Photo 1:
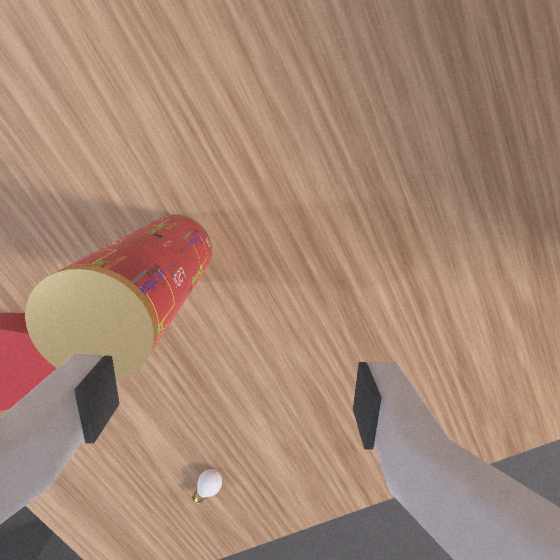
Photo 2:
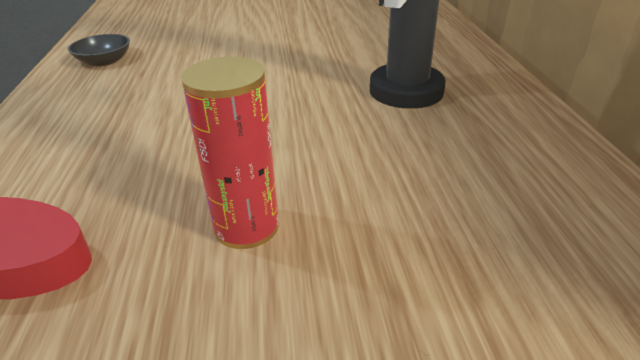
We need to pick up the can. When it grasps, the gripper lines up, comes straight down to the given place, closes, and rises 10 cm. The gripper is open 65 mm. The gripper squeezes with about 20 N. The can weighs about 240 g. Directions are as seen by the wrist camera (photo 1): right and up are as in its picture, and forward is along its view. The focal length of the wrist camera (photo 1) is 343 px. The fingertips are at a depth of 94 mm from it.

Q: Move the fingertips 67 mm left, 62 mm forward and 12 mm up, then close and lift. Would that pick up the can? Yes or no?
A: Yes

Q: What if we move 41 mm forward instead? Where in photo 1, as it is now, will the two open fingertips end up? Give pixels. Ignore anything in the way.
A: [166, 349] and [332, 353]

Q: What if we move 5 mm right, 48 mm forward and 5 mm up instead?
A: [183, 335] and [341, 339]

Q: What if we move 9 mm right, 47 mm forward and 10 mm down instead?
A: [192, 371] and [350, 375]

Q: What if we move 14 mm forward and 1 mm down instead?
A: [137, 370] and [345, 375]
